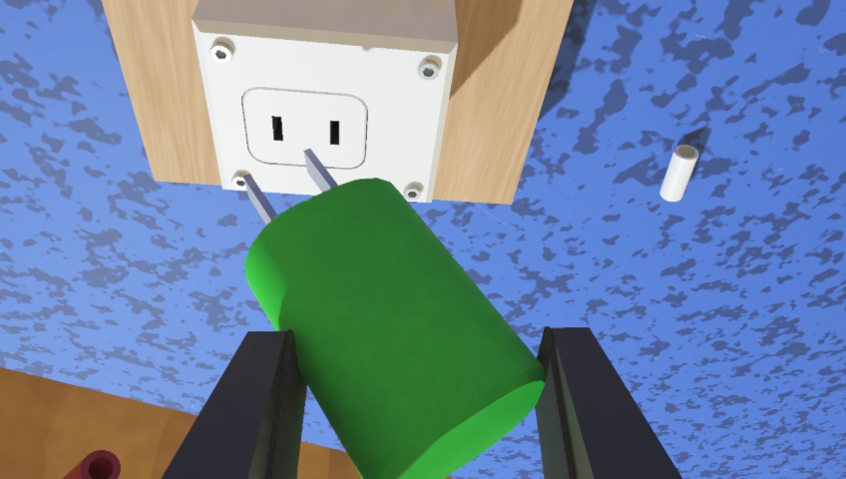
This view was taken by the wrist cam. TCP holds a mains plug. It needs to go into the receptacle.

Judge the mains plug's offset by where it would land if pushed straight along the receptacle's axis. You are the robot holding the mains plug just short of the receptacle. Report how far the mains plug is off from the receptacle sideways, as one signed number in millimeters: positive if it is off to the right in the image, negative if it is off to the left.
-4.0 mm
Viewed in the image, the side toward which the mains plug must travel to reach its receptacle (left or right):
Right
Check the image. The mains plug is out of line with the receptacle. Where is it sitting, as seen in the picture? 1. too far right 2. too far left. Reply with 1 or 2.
2
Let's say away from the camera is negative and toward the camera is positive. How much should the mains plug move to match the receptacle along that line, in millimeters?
-5.5 mm
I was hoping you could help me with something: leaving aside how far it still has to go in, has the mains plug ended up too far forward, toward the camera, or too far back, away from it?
forward
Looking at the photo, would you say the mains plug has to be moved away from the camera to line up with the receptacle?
Yes
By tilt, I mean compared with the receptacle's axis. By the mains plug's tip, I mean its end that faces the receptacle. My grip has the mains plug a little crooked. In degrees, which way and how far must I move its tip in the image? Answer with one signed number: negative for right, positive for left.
-33°
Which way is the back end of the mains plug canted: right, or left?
It's canted right.
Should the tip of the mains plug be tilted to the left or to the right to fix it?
The tip should be tilted to the right.
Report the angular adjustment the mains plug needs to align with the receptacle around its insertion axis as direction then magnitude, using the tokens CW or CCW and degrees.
CW 6
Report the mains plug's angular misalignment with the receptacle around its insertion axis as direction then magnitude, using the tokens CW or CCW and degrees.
CCW 6
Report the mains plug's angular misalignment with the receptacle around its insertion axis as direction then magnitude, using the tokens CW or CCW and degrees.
CCW 6
